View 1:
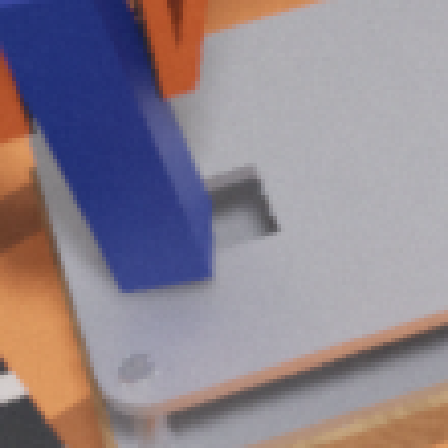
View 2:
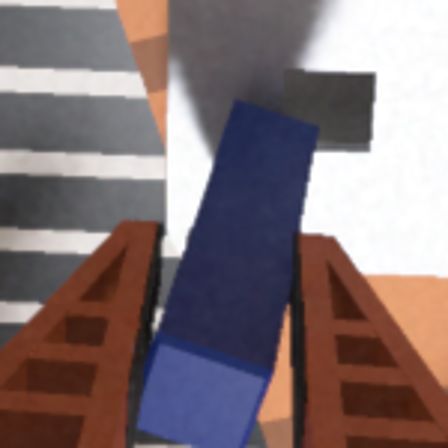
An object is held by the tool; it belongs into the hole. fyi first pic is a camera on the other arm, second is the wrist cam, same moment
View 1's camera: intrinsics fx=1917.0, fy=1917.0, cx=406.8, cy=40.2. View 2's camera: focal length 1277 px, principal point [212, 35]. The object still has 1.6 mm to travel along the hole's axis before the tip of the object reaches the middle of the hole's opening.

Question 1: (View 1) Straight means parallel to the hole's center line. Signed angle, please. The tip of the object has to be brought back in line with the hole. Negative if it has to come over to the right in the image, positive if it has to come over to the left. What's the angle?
7°

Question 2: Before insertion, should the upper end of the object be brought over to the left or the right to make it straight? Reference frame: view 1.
right

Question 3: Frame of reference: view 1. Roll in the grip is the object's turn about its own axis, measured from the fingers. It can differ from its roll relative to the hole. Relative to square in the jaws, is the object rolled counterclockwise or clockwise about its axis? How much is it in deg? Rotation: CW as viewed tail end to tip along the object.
13° clockwise
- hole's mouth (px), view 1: [222, 210]
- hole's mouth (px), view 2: [328, 111]
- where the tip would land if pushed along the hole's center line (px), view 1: [170, 258]
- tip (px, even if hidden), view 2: [264, 147]
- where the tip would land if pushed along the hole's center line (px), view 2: [264, 142]

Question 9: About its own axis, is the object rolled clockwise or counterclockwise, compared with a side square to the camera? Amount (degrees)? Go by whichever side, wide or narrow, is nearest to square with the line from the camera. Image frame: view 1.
19° clockwise
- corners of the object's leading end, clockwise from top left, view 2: [238, 102], [313, 127], [290, 191], [217, 167]
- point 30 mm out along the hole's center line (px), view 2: [337, 221]
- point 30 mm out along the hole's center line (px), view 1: [194, 73]

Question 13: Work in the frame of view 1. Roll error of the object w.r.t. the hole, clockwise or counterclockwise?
clockwise

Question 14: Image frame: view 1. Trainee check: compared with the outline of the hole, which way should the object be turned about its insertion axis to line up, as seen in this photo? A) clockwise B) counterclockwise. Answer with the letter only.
B

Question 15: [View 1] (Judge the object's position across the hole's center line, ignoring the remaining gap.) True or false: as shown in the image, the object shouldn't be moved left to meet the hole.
True

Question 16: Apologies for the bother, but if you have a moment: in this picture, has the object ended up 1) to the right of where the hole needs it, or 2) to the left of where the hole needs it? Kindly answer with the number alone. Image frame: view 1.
2
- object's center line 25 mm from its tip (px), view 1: [119, 141]
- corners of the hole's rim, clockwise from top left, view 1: [164, 190], [254, 163], [281, 231], [188, 260]
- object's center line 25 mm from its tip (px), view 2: [242, 233]

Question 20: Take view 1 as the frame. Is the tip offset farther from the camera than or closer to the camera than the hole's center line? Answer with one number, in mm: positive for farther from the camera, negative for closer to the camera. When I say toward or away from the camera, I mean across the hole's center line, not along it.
-6
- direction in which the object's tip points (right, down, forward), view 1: [0.18, 0.67, 0.72]
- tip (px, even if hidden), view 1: [169, 252]

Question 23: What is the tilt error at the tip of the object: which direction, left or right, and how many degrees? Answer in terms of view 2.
Right, 7°
